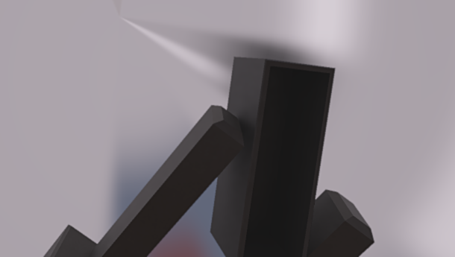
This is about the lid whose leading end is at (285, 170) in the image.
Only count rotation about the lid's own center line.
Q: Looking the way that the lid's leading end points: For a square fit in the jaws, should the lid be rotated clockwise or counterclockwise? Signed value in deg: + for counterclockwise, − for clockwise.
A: 30

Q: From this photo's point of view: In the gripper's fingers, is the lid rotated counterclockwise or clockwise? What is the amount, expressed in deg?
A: 30° counterclockwise

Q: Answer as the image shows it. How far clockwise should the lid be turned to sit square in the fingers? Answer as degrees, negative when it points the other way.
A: 30

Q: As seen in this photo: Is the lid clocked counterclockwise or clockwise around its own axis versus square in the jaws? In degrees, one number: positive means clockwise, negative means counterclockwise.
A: -30
